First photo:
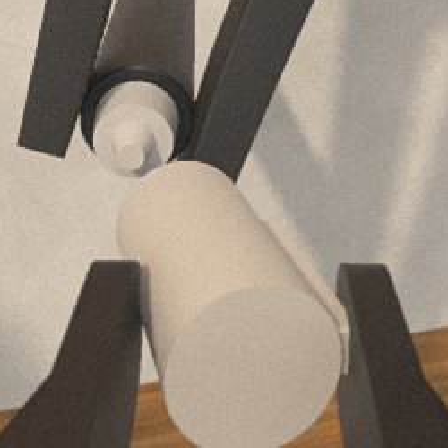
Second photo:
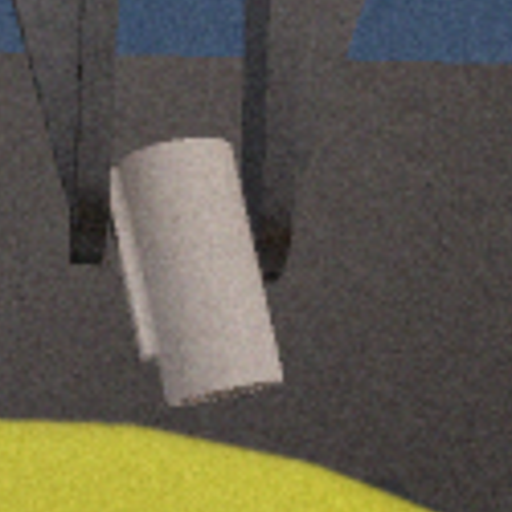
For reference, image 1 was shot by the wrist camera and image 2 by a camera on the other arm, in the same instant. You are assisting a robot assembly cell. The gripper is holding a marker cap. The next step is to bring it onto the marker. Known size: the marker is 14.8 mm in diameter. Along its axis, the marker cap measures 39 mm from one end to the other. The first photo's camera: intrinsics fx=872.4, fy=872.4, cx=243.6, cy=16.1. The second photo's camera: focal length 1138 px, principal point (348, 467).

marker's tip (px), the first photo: (130, 157)
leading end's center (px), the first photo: (181, 223)
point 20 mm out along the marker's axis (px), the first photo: (120, 220)
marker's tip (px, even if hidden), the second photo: (285, 470)
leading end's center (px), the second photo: (226, 394)
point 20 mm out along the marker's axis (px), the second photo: (280, 349)
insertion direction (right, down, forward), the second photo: [0.05, 0.99, -0.14]
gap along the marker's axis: 13.3 mm
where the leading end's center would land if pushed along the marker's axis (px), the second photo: (228, 474)
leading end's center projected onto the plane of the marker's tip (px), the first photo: (182, 181)

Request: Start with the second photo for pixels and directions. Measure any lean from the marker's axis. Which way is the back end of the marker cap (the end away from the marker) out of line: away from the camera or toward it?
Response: Toward it

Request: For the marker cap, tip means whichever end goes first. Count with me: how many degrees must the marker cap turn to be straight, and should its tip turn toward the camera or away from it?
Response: 9 degrees, toward the camera.

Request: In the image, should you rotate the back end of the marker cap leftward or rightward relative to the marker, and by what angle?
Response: Rightward, 11°

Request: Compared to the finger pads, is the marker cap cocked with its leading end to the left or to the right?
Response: right

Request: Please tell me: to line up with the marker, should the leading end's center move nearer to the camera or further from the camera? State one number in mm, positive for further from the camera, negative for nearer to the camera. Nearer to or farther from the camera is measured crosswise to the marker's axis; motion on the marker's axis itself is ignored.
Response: -2.4

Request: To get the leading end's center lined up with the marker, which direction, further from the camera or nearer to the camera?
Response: nearer

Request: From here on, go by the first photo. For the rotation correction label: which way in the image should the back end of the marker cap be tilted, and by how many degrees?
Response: Left, 12°
